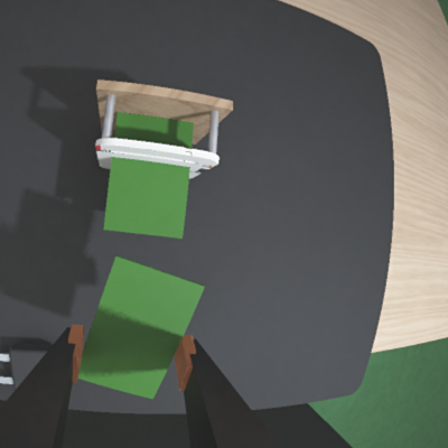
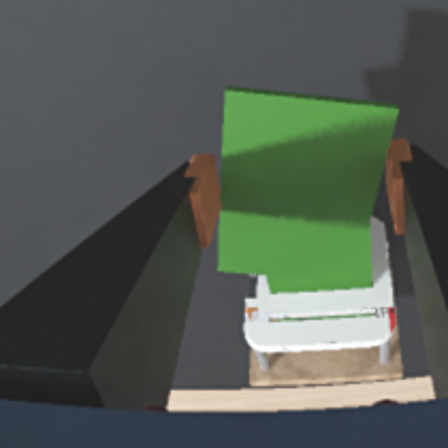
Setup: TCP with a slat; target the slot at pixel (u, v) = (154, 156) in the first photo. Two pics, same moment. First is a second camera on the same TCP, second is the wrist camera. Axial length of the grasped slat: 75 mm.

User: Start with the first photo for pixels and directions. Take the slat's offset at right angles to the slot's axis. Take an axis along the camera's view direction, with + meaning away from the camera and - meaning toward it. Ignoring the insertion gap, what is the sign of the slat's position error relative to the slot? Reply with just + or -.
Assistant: -
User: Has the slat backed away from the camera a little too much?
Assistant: No
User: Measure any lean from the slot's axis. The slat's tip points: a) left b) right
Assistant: b
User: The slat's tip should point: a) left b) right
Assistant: a
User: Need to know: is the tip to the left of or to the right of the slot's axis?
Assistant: right
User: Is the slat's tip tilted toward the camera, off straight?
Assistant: Yes.
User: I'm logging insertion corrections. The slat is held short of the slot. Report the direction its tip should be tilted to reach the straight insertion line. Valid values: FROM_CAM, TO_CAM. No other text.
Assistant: FROM_CAM
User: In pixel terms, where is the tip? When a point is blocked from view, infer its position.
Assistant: (161, 271)
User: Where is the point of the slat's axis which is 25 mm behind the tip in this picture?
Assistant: (144, 314)
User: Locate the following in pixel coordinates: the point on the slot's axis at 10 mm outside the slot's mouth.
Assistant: (152, 173)
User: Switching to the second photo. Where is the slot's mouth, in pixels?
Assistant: (321, 316)
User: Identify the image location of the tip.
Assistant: (286, 274)
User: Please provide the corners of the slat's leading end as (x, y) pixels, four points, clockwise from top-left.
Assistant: (218, 265), (352, 275), (353, 281), (218, 271)
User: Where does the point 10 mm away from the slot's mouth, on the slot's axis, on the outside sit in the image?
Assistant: (319, 304)
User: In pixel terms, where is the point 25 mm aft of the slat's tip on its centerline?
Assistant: (293, 225)
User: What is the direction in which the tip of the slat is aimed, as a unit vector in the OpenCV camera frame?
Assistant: [-0.16, 0.81, 0.56]
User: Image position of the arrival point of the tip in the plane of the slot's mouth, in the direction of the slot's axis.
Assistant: (304, 353)
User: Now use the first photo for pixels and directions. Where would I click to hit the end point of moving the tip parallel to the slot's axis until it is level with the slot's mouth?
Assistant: (174, 151)
